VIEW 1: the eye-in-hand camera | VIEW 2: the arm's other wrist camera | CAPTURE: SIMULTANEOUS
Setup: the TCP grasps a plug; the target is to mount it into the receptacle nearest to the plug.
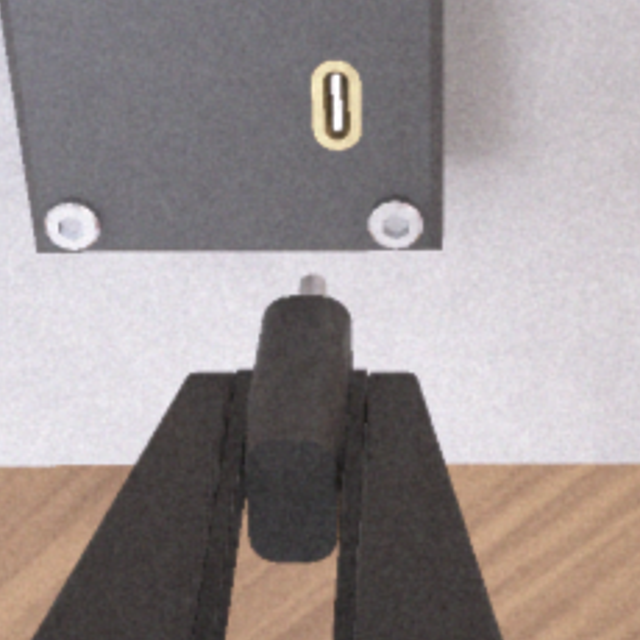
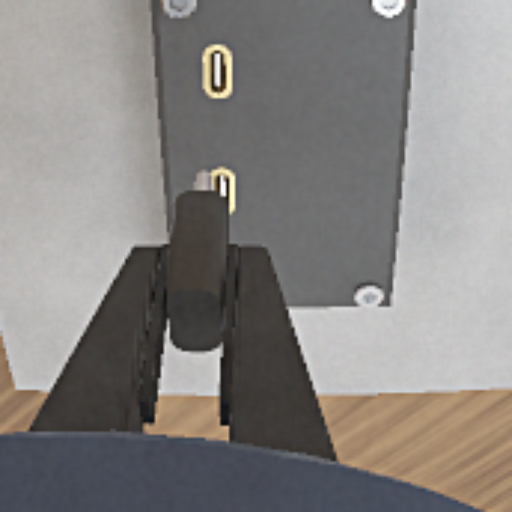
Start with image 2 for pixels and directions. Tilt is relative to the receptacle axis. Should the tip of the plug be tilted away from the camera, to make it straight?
Yes
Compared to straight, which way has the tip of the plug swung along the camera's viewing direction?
Toward the camera
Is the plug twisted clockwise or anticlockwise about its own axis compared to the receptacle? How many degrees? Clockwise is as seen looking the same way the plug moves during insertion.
clockwise, 0.3°
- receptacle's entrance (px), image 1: (336, 105)
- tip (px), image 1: (314, 313)
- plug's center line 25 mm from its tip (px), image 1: (292, 491)
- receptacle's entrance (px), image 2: (217, 72)
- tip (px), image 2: (205, 193)
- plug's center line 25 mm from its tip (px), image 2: (195, 314)
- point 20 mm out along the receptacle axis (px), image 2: (211, 125)
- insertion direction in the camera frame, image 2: [0.00, -0.49, 0.87]
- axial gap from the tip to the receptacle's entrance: 40 mm
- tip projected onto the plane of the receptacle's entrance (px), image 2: (218, 72)
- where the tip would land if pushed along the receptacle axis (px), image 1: (335, 105)
